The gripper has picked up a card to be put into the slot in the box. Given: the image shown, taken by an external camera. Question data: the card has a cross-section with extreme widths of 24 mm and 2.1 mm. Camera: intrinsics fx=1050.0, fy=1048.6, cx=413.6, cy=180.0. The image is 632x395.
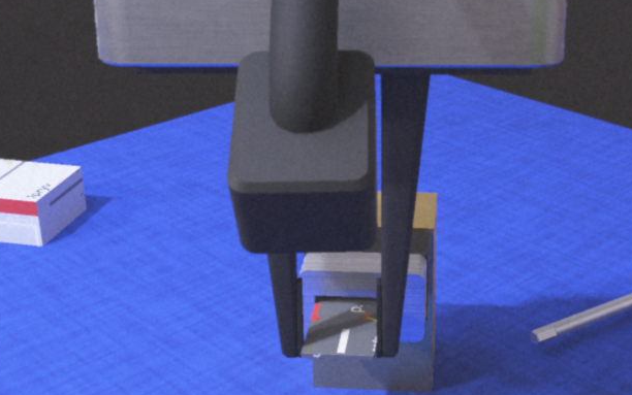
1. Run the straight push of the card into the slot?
Yes. It's lined up and straight, so slide it straight in.

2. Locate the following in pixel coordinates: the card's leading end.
(348, 307)

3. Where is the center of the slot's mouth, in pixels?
(349, 300)

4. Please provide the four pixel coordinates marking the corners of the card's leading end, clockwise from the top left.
(315, 303), (382, 305), (382, 310), (315, 308)

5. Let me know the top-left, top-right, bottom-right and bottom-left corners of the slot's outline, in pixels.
(314, 295), (384, 297), (384, 306), (314, 303)

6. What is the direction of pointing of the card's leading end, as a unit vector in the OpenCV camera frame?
[0.06, -0.40, 0.91]

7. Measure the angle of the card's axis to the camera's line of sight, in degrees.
31.4°

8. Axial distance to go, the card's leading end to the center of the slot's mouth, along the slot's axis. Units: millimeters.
5.2 mm

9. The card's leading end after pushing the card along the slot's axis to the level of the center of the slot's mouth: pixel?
(350, 299)

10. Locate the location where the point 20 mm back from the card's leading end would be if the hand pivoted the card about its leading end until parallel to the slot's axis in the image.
(342, 337)
